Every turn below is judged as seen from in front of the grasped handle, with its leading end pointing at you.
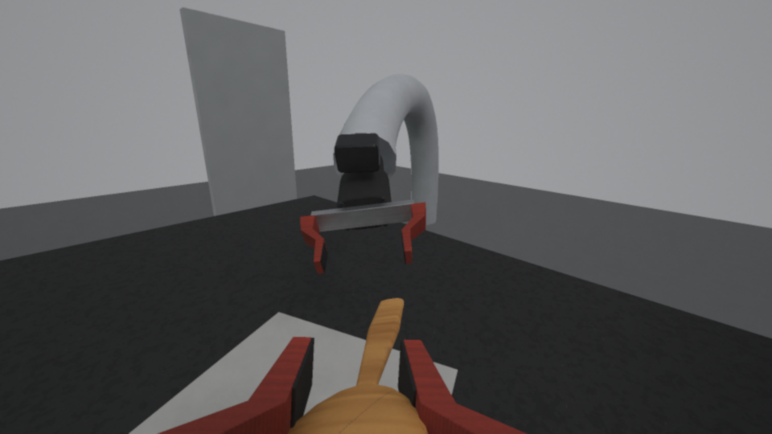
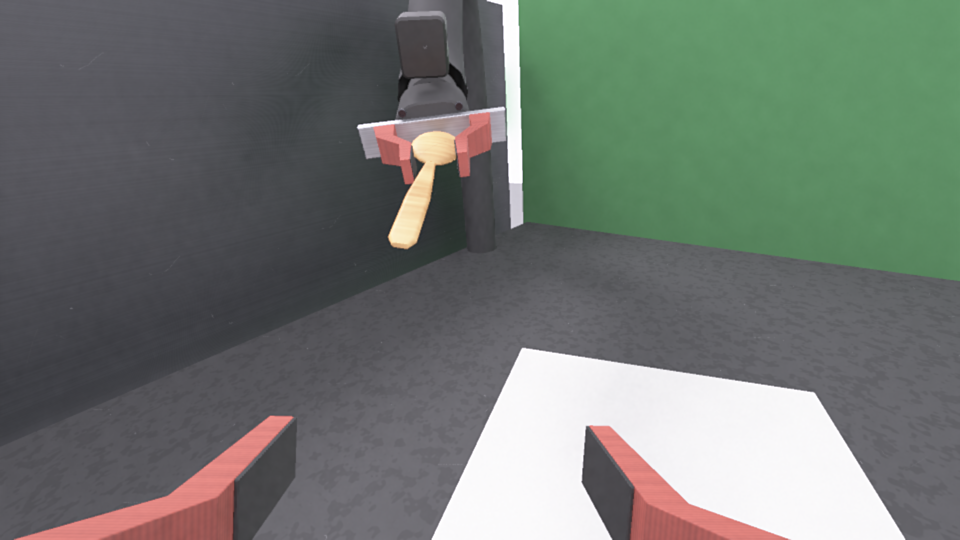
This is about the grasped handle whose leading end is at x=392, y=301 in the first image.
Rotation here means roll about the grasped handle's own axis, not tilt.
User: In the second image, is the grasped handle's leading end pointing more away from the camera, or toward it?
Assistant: Toward

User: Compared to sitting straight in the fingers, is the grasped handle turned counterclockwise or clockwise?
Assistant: Clockwise

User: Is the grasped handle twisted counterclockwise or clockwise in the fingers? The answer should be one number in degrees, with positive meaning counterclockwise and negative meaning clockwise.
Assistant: -12.2
